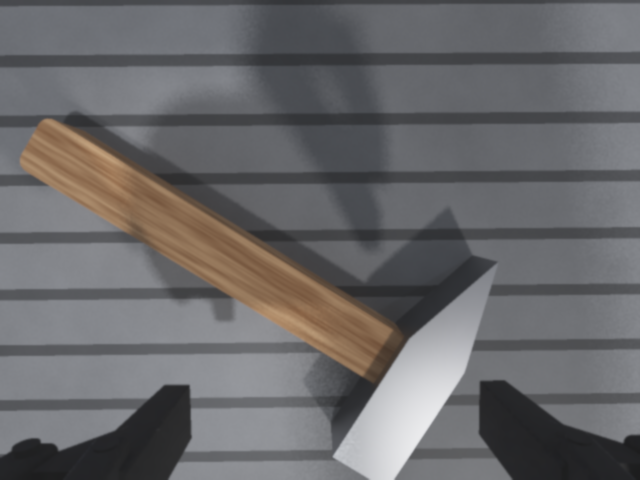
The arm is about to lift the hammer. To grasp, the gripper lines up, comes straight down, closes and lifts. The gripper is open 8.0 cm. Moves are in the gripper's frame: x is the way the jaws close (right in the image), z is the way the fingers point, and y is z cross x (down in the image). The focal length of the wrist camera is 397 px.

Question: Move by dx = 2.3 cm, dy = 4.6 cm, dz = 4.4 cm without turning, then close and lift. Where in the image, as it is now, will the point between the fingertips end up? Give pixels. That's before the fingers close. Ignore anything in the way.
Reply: (390, 467)

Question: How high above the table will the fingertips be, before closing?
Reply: 1.2 cm

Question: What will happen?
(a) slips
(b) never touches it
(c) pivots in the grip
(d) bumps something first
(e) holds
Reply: a
